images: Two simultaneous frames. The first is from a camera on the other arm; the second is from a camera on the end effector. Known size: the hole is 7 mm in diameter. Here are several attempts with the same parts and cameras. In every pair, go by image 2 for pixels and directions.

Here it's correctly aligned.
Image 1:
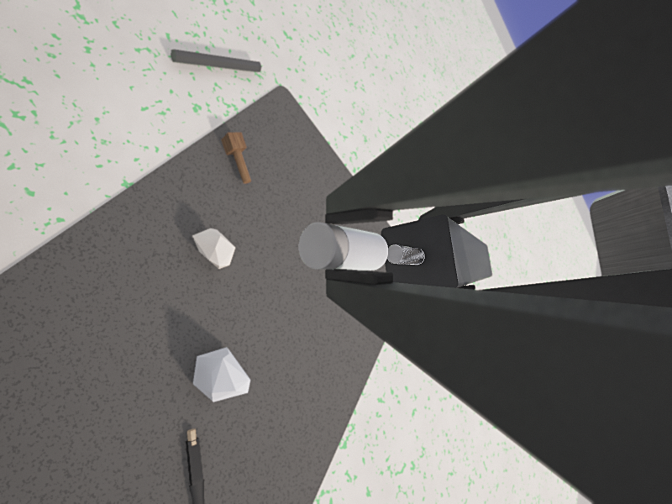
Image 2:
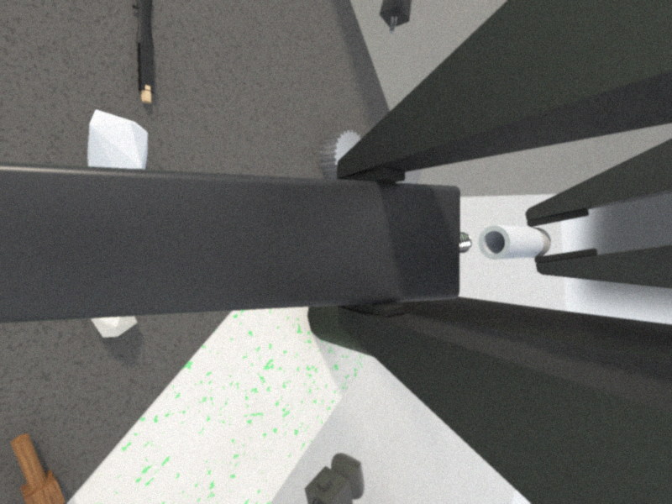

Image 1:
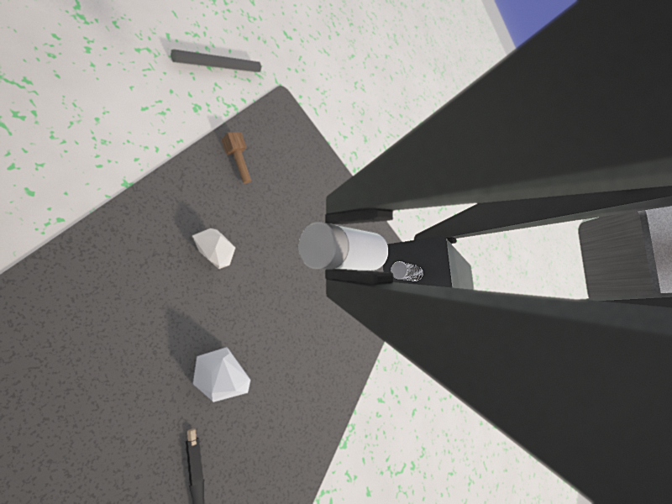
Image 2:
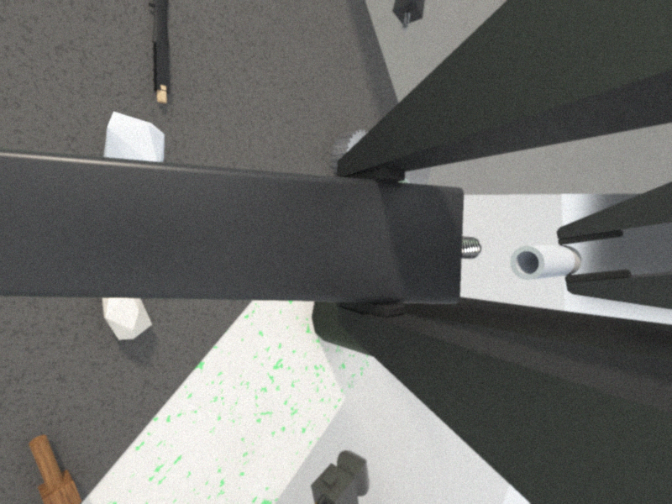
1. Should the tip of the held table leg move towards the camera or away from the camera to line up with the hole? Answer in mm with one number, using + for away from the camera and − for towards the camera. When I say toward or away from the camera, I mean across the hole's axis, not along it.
-2.3
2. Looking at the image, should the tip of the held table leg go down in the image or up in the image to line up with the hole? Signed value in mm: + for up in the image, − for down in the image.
-4.7
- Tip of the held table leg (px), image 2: [472, 248]
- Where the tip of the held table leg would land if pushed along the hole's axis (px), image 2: [518, 247]

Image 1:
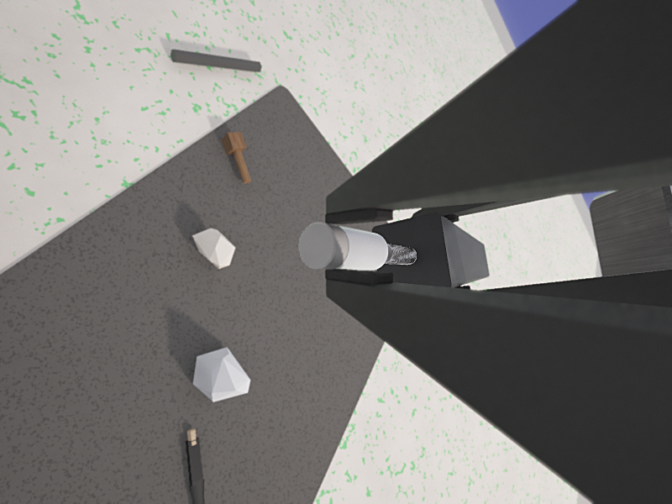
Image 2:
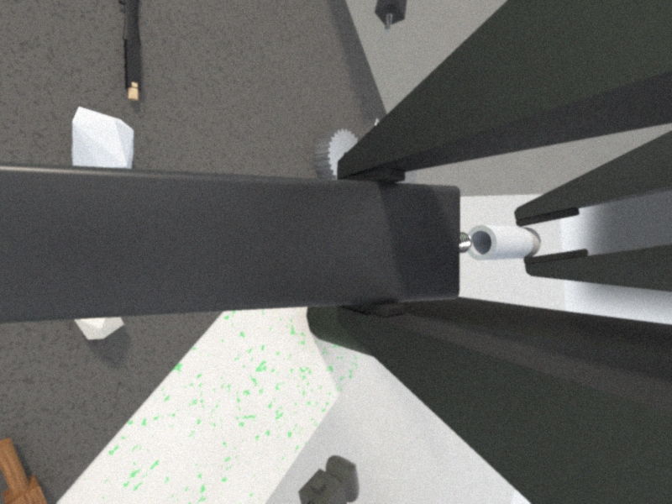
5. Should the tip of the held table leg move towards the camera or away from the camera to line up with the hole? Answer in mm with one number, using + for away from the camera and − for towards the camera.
-0.2
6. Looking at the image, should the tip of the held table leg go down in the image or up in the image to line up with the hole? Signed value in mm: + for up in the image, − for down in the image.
-0.1
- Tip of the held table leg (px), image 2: [462, 242]
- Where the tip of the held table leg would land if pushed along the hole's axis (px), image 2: [479, 242]

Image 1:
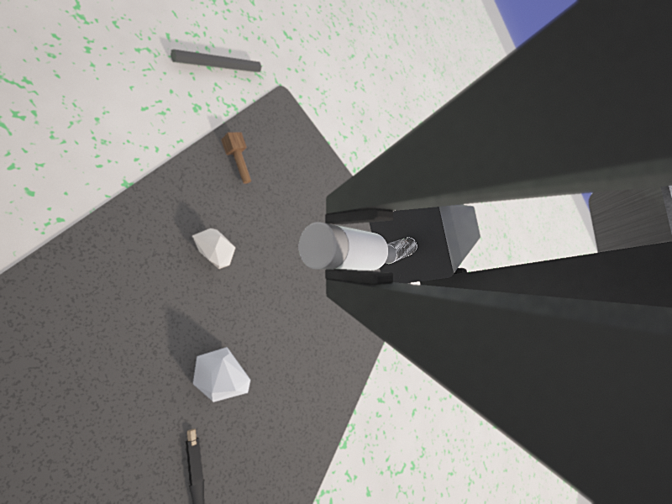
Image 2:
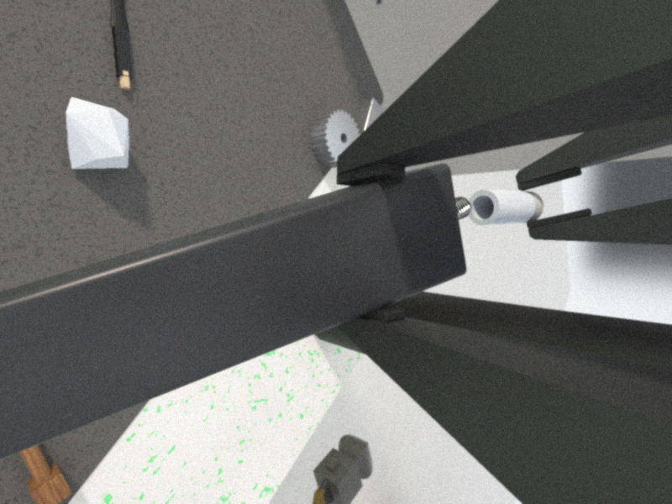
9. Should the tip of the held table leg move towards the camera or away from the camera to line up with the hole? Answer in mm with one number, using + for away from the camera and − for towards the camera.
0.2
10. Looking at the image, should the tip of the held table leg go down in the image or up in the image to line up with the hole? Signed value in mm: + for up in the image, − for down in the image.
-0.4
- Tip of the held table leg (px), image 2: [462, 206]
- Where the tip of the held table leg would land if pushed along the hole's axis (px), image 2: [483, 206]
